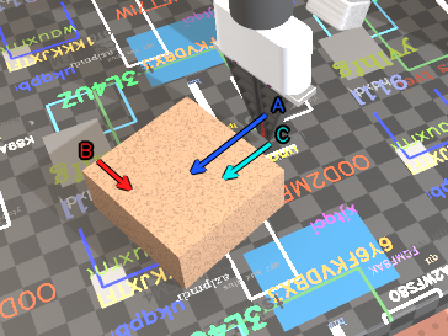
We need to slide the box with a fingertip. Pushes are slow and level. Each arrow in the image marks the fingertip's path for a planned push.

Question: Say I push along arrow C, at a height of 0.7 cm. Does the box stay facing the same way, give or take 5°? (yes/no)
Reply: yes

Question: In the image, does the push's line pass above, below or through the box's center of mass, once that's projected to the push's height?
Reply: Through it

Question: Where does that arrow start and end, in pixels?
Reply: From (269, 144) to (225, 177)
